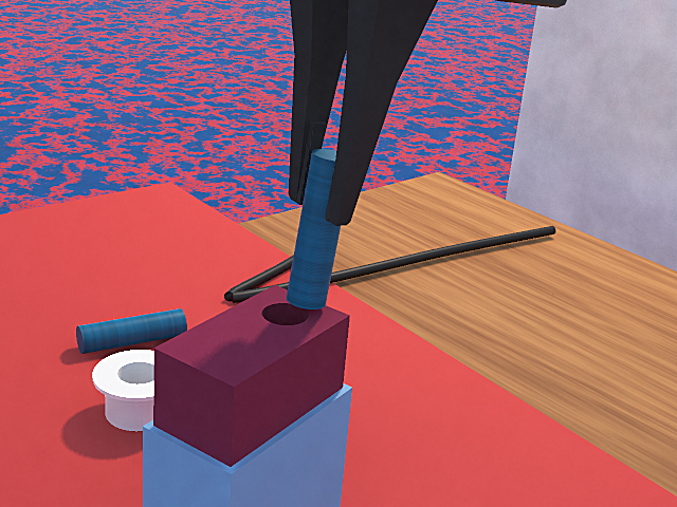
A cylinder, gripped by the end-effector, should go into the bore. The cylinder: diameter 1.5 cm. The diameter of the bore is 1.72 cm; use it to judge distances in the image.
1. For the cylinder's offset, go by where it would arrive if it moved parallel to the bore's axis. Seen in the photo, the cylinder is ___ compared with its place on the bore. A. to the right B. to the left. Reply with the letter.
A

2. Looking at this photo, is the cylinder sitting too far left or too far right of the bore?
It's sitting too far right.

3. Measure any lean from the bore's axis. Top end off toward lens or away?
away

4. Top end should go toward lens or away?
toward

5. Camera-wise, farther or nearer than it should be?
Farther

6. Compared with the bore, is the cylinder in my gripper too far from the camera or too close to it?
It's too far from the camera.

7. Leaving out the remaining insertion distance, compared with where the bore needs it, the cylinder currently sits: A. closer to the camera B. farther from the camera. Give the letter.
B

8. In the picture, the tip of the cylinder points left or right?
left

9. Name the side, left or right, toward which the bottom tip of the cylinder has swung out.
left
